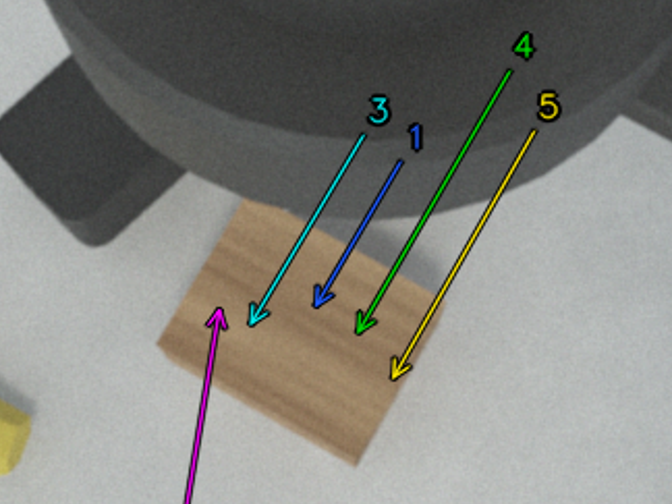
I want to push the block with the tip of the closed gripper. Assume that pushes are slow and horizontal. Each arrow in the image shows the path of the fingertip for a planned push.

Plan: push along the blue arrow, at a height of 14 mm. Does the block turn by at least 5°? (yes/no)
no
